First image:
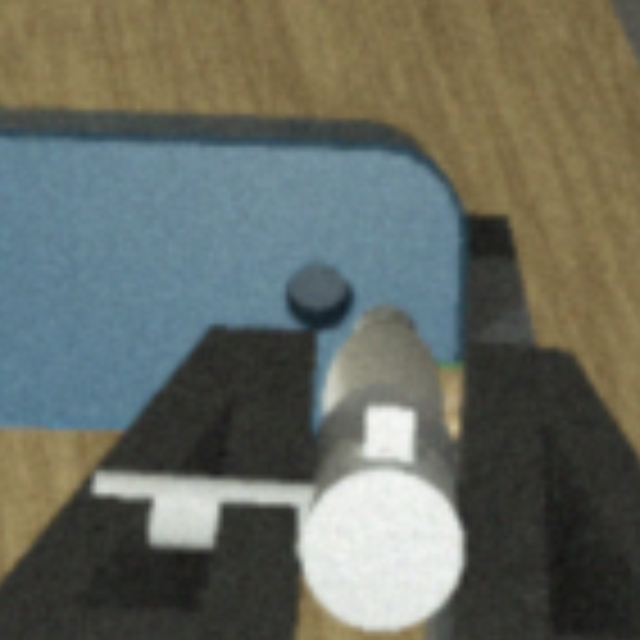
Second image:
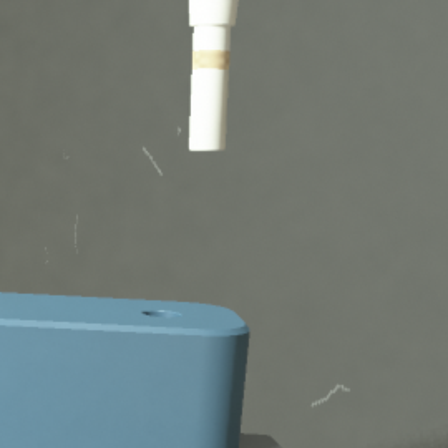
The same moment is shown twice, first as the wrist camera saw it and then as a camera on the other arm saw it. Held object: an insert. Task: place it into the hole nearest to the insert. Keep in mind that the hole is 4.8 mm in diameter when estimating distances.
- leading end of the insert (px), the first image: (385, 337)
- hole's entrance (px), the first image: (320, 297)
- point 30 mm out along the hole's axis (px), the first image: (327, 350)
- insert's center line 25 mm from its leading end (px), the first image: (384, 387)
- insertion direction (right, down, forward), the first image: [-0.09, -0.11, 0.99]
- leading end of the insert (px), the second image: (207, 150)
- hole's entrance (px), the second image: (161, 313)
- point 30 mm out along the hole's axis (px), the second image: (180, 63)
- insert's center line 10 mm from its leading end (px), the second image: (210, 63)
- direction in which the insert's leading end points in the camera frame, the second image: [-0.02, 0.97, 0.24]
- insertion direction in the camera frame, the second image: [-0.06, 0.97, 0.25]
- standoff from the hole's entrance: 0.020 m
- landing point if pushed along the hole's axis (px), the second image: (193, 315)
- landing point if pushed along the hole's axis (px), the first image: (375, 303)

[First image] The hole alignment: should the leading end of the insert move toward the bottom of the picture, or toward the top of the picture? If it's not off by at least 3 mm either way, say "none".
none

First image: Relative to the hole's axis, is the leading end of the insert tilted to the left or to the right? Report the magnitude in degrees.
2.3° right

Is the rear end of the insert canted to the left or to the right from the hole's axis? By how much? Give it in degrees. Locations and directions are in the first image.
2.3° left

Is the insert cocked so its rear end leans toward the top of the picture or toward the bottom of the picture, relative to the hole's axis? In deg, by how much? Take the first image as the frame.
0.5° up
